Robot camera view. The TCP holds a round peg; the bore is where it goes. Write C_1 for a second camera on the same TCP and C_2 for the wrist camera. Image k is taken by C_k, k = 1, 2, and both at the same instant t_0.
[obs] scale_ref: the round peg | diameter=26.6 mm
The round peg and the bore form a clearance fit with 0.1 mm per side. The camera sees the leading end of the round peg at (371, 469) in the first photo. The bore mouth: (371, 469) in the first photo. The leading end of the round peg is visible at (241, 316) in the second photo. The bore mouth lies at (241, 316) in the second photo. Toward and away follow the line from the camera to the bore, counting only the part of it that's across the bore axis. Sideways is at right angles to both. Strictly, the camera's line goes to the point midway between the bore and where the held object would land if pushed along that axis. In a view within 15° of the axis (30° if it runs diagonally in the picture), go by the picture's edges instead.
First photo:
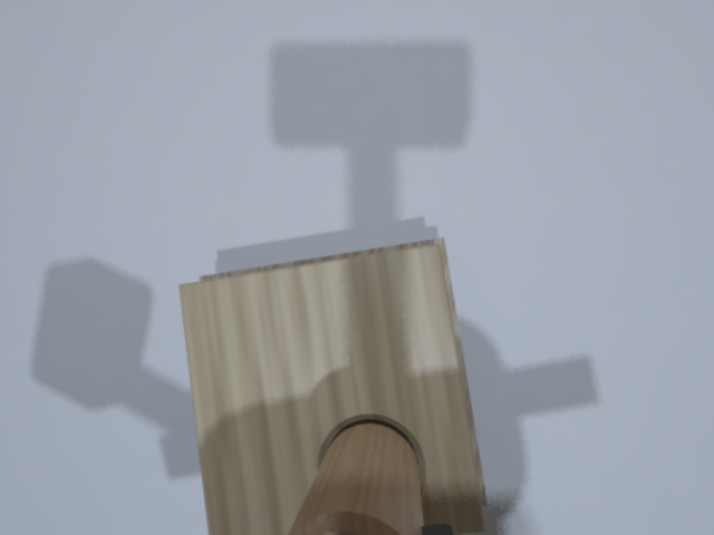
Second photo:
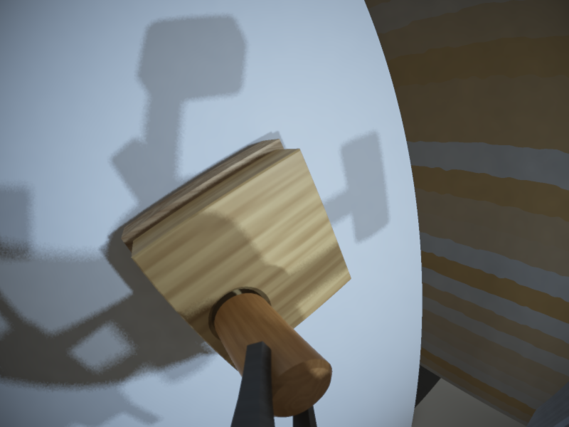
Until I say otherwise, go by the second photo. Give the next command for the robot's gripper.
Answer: It's lined up and straight, so push it straight in.
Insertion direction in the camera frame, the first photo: [0.11, 0.05, 0.99]
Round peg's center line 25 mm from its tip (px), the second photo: (265, 349)
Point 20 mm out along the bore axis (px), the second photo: (259, 342)
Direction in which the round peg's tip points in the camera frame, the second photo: [-0.50, -0.19, 0.85]
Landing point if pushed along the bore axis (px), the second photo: (241, 316)
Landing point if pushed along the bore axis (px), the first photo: (371, 469)
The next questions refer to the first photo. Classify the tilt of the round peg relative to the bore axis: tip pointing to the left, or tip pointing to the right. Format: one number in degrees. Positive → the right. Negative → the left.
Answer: 0.0
